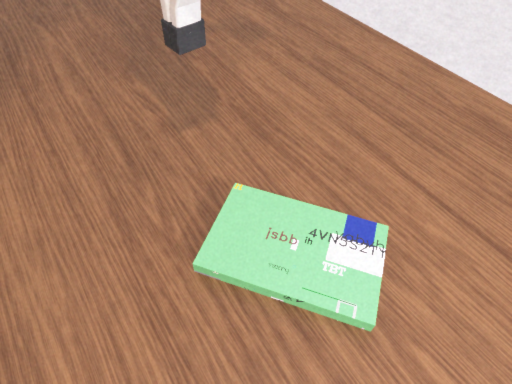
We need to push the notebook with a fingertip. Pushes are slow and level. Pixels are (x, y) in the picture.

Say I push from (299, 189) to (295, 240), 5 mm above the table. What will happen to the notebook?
It slides along with almost no turn.
